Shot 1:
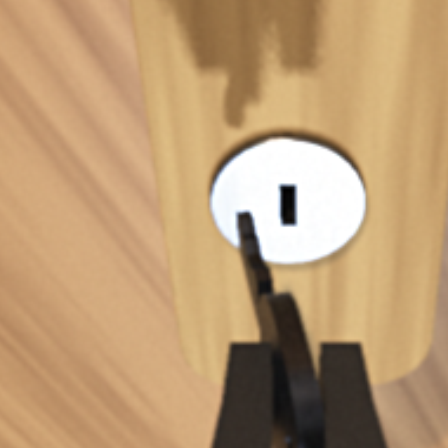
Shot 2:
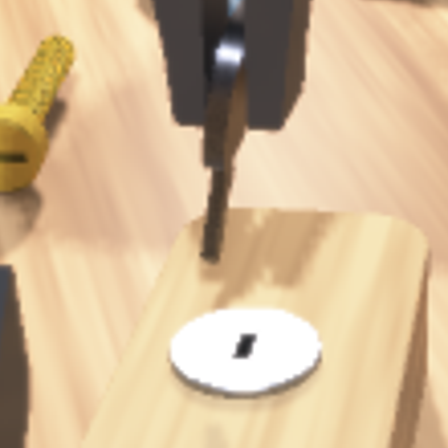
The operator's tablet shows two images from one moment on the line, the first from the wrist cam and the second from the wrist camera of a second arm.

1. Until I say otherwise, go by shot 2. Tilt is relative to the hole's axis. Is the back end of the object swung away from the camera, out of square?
No
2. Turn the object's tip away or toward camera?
toward
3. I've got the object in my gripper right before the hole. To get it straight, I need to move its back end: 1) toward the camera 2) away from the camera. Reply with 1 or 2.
2
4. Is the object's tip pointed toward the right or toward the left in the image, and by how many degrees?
Toward the left, 9°
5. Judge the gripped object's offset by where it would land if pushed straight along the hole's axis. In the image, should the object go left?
No
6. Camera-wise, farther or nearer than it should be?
Farther
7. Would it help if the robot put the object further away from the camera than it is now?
No
